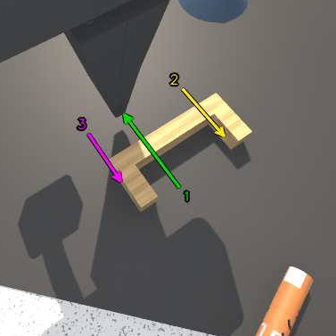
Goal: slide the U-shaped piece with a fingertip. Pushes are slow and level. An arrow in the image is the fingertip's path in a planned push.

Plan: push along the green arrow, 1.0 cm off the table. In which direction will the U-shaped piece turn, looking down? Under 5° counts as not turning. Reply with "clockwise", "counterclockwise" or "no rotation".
clockwise
